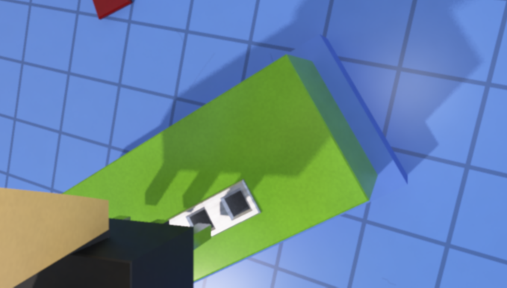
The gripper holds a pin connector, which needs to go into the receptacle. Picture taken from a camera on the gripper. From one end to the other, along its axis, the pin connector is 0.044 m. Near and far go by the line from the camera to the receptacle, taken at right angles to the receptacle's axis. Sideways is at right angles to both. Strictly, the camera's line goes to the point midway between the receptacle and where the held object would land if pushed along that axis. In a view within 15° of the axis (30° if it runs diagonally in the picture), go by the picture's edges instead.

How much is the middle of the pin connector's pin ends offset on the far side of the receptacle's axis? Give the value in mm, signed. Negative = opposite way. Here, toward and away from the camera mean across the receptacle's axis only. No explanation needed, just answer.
6.6

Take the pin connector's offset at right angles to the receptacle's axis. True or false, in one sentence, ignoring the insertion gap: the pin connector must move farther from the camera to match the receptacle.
False, it must not move farther from the camera.

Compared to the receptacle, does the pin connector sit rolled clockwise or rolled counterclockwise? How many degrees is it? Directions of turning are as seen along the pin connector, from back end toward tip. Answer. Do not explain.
clockwise, 29 degrees

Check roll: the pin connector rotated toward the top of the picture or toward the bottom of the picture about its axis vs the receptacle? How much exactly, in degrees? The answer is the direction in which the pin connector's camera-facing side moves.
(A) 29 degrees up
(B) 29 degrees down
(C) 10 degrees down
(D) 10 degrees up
B

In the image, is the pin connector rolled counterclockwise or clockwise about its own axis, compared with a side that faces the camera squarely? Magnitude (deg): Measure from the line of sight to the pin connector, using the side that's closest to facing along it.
clockwise, 28 degrees

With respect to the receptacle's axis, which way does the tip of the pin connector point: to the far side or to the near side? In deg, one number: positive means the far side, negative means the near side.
1

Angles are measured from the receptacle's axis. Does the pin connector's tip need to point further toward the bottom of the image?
No

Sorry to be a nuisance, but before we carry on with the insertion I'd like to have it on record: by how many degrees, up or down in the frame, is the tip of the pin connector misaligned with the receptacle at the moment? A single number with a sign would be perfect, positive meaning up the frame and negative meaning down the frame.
-2°

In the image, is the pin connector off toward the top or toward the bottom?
Top

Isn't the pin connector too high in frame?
Yes
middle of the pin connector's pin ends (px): [163, 226]
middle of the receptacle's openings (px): [200, 222]
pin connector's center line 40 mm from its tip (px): [58, 277]
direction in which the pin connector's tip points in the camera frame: [0.36, 0.00, 0.93]
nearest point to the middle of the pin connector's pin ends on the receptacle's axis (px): [190, 229]
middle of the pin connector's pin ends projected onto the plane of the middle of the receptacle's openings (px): [174, 220]
